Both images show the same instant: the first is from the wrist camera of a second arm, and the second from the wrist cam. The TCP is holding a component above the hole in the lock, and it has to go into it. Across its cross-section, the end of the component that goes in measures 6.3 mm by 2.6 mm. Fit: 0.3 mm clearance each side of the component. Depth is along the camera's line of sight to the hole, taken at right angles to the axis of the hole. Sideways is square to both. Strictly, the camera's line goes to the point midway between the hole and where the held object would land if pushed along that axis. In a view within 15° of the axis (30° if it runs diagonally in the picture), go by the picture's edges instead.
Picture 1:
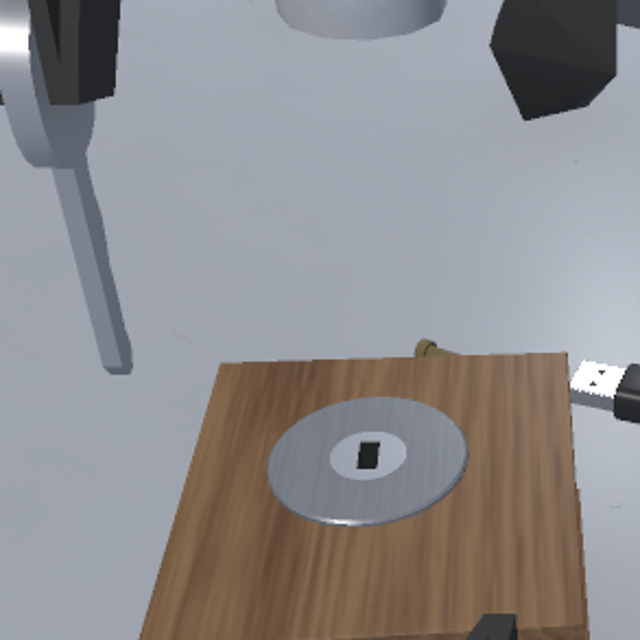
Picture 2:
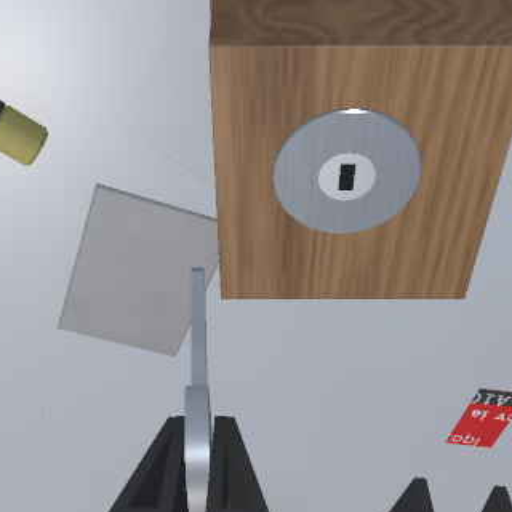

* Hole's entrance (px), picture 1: (368, 455)
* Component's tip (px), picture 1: (122, 371)
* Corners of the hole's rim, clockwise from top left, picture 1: (360, 442), (380, 441), (376, 468), (356, 469)
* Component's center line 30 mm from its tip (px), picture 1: (74, 179)
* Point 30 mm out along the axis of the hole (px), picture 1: (341, 299)
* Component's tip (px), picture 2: (197, 270)
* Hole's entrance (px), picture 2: (346, 177)
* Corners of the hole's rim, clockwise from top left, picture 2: (340, 163), (356, 163), (352, 190), (338, 190)
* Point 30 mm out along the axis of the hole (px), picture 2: (360, 272)
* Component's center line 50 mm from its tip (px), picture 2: (200, 487)
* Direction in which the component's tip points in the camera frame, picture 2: [-0.06, -0.73, 0.68]
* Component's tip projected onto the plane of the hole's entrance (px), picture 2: (203, 200)
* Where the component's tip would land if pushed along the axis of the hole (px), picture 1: (161, 489)
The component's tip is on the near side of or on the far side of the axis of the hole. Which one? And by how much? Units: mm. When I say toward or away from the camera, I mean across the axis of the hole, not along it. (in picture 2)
Far side, 5 mm
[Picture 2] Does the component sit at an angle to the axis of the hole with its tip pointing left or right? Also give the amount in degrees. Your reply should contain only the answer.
Left, 4 deg
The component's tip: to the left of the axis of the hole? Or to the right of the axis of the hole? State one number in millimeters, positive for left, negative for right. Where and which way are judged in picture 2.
31
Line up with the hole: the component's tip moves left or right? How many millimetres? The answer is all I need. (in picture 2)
Right, 31 mm
